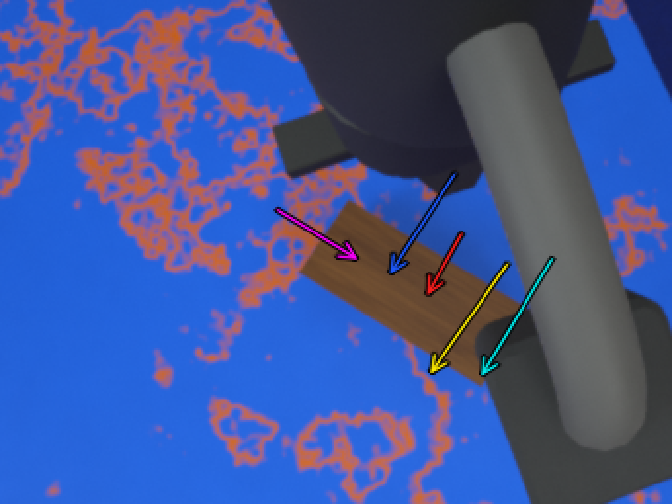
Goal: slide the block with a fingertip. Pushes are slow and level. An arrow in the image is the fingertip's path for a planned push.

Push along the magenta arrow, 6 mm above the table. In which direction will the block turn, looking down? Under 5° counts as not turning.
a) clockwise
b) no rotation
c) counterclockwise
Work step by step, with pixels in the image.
The push goes from [277, 209] to [355, 257].
In the image, it goes mostly right.
The center of mass is at [415, 294].
The push's line passes through the center of mass.
Pushing right, through the center of mass, slides it with almost no turn.
Answer: b
